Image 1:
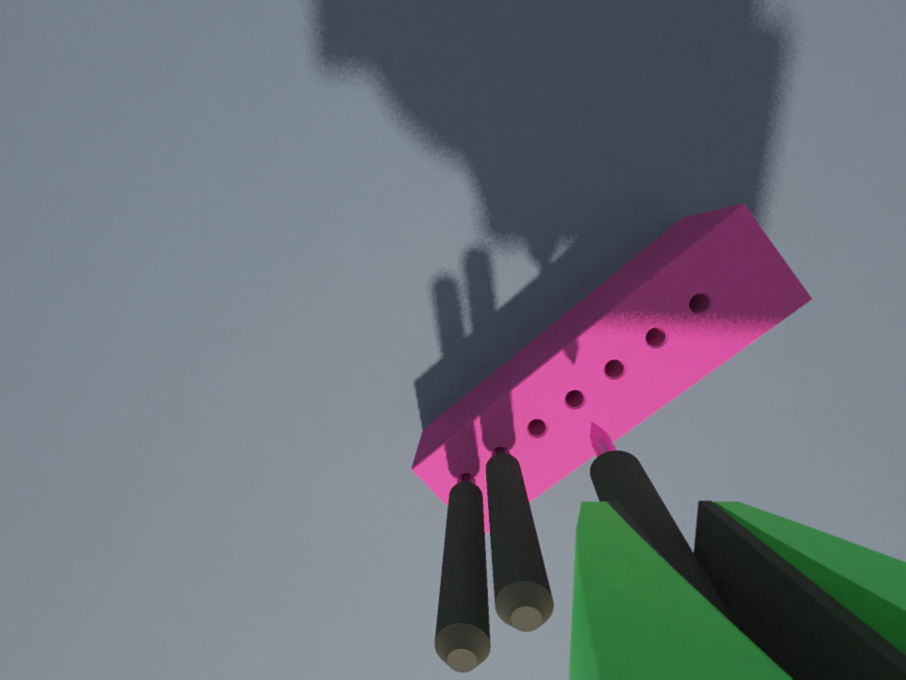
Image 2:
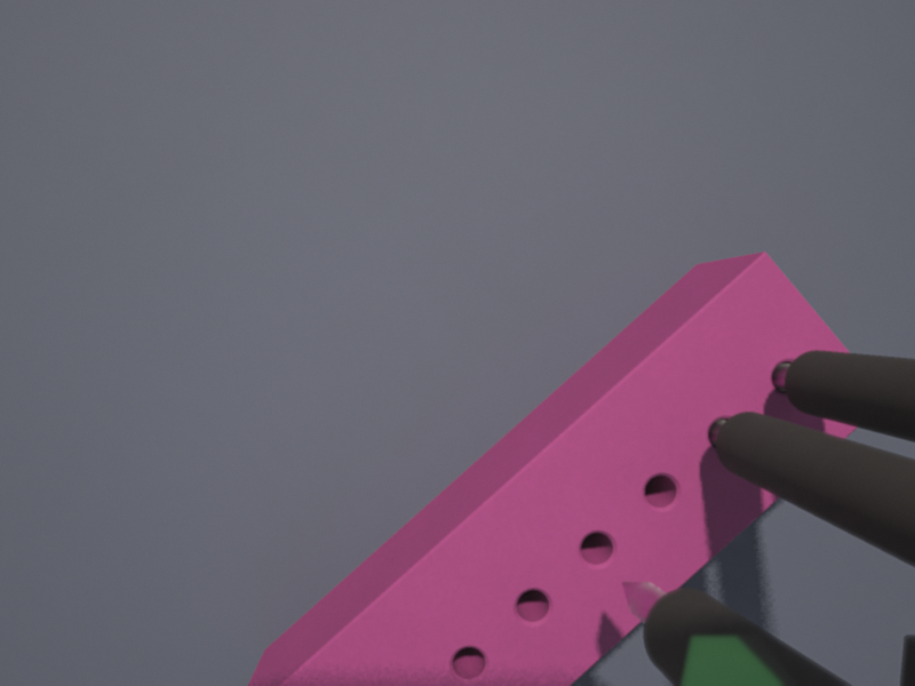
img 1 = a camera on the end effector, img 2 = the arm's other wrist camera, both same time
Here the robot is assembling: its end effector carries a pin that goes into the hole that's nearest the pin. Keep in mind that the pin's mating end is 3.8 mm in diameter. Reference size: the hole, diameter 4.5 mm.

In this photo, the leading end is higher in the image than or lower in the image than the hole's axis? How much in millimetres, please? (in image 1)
1 mm lower
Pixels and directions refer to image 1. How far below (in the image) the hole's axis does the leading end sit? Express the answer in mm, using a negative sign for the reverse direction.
1
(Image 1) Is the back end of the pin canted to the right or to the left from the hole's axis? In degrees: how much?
4° left
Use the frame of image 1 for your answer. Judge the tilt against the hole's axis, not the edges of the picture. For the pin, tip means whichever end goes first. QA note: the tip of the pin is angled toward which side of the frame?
Right
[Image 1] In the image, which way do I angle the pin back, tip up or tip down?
Tip down
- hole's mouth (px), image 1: (575, 399)
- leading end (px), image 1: (592, 423)
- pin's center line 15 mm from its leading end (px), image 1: (615, 471)
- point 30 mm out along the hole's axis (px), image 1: (630, 469)
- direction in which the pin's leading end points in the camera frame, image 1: [0.12, -0.31, 0.94]
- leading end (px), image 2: (624, 583)
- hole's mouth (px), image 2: (597, 549)
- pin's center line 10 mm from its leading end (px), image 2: (662, 614)
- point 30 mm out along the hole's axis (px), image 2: (689, 674)
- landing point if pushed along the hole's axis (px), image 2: (596, 546)
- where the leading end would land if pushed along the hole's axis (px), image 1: (575, 401)
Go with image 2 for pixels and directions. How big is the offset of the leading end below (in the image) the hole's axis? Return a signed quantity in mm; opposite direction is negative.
-1
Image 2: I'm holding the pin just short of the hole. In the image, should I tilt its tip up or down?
Up
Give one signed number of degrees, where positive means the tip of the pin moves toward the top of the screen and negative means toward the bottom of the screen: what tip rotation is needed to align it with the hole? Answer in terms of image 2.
6
